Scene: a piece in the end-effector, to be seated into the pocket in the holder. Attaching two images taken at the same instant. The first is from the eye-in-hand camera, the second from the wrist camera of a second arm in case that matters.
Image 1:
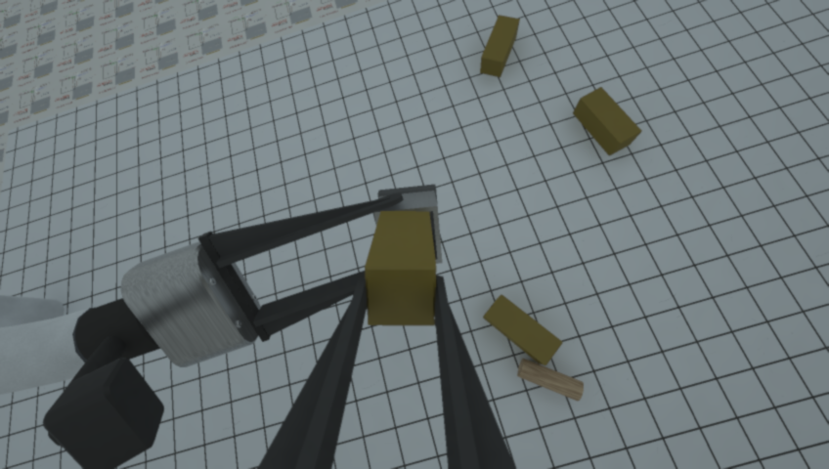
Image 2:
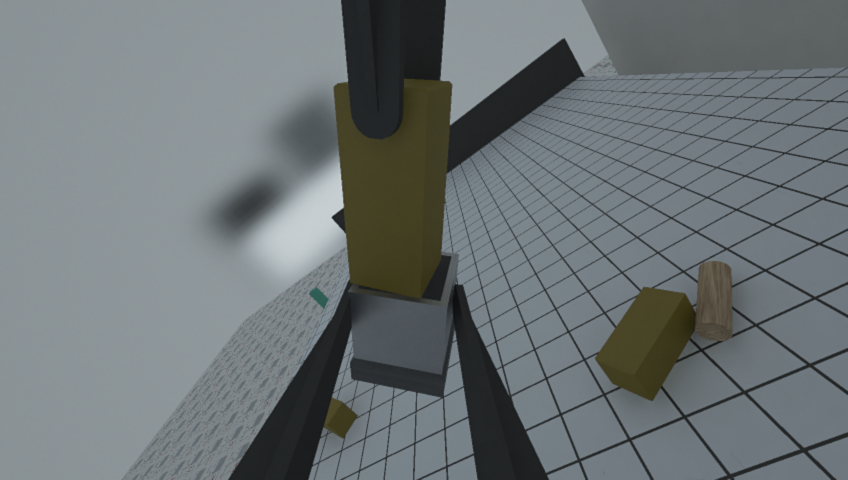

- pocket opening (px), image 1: (409, 238)
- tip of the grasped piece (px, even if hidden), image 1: (405, 233)
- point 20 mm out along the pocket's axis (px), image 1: (408, 251)
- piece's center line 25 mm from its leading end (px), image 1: (404, 249)
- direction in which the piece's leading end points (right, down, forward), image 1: [0.01, -0.37, 0.93]
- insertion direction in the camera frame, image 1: [0.01, -0.37, 0.93]
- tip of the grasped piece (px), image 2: (398, 272)
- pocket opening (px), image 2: (408, 271)
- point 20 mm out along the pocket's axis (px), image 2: (408, 230)
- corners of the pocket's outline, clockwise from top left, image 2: (382, 247), (451, 256), (440, 301), (357, 288)
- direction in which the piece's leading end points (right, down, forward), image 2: [-0.02, 0.88, 0.48]
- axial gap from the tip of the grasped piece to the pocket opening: 0.2 mm
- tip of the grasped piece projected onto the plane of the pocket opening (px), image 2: (398, 272)
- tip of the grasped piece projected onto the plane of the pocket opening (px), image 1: (405, 233)

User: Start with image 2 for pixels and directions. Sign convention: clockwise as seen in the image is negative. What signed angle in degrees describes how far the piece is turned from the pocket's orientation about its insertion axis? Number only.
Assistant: -6

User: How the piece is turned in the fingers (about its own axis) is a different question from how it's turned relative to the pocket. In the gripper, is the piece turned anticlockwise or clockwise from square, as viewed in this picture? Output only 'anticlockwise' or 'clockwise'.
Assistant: anticlockwise

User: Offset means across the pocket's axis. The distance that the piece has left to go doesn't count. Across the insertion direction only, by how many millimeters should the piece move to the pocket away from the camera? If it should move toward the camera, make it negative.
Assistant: +1.2 mm

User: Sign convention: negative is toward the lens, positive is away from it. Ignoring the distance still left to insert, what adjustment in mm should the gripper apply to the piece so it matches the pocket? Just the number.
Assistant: 1.2
